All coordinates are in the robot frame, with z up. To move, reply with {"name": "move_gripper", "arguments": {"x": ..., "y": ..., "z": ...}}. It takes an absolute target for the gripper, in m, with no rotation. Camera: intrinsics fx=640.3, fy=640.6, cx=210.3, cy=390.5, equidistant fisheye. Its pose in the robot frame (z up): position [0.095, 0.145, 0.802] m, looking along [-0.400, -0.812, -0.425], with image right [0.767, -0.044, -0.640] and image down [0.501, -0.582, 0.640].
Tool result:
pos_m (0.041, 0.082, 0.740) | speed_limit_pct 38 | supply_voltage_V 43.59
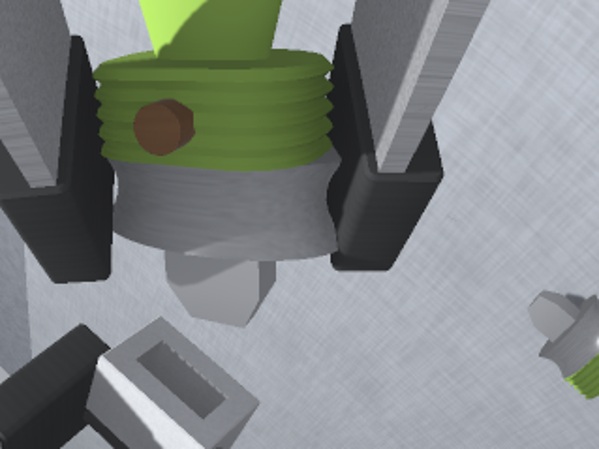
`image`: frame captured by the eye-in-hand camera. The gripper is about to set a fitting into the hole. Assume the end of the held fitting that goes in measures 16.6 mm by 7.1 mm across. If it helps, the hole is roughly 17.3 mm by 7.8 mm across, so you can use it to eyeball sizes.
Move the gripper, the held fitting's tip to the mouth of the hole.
{"name": "move_gripper", "arguments": {"x": 0.036, "y": 0.066, "z": 0.746}}
